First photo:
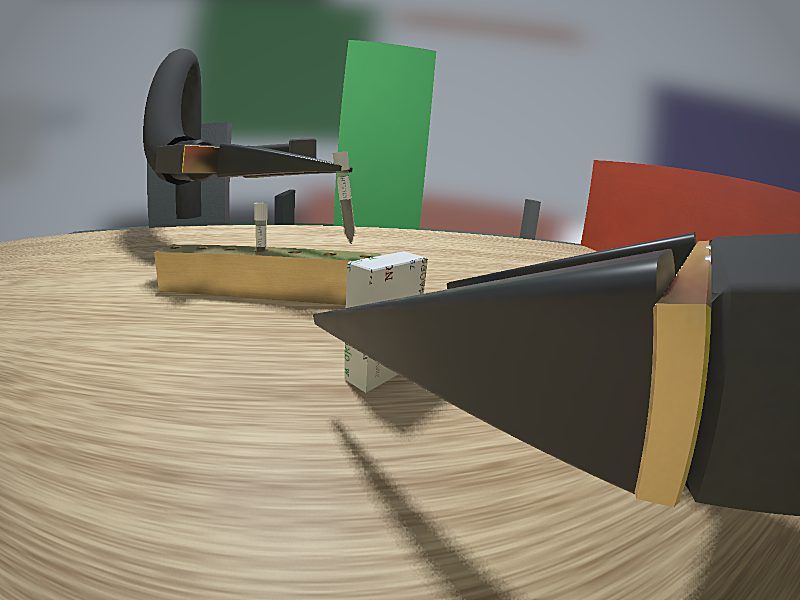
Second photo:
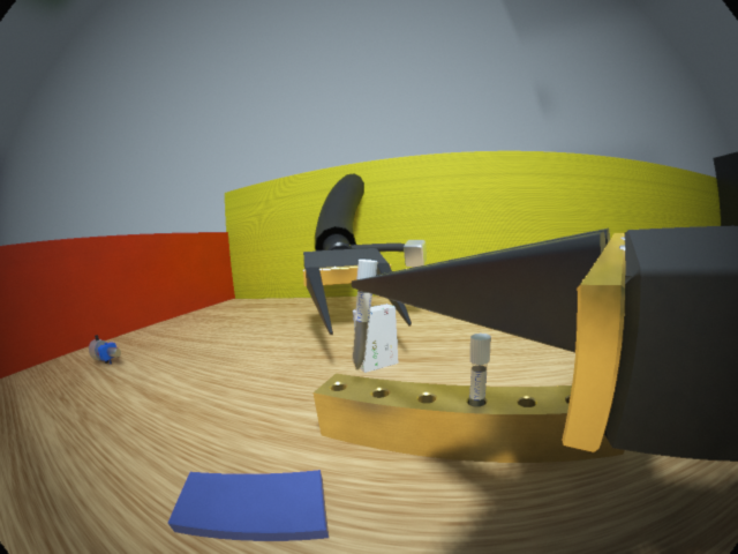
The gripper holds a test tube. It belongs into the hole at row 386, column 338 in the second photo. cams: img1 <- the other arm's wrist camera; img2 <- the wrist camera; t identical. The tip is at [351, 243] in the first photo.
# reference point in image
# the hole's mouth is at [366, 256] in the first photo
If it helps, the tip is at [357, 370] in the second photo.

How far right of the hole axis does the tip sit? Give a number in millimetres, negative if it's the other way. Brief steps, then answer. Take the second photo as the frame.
Tip at [357, 370], hole at [338, 386]
Gap along the axis ≈ 10.3 mm
Pushed straight in, it lands at [358, 384]
Its miss has a component of 20.5 px right
Scale that way ≈ 1.59 px/mm
Offset = 20.5 / 1.59 = 12.9 mm
Answer: 12.9
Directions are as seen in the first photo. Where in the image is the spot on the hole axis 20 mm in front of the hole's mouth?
[367, 230]
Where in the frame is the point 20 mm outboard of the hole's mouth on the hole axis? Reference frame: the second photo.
[334, 358]
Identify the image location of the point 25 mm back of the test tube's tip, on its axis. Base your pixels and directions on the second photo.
[361, 332]
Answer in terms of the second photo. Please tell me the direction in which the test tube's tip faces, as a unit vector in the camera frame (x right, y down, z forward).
[-0.10, 0.98, 0.15]
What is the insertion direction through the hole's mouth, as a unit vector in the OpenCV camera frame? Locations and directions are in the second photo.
[0.08, 0.99, 0.13]
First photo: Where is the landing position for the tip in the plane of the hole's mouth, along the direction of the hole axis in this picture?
[350, 256]
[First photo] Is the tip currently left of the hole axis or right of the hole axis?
left
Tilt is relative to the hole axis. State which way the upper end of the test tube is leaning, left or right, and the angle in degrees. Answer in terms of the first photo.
Left, 10 degrees
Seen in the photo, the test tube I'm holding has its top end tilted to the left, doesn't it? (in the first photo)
Yes
